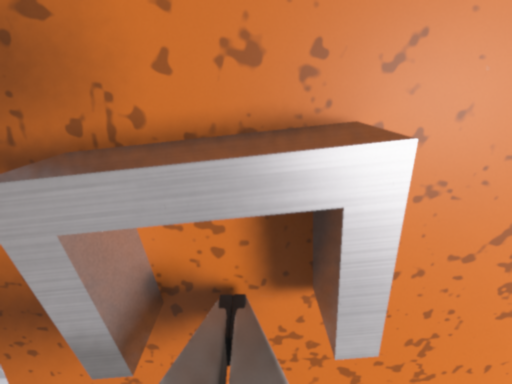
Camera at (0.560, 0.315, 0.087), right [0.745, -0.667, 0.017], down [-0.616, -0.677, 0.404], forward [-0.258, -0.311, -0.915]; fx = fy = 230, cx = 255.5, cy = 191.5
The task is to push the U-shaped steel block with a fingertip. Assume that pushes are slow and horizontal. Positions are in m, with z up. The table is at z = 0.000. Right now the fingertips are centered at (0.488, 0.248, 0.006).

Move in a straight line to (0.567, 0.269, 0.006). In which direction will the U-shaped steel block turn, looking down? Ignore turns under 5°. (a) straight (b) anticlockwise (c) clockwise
b

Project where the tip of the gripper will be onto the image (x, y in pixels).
(345, 176)
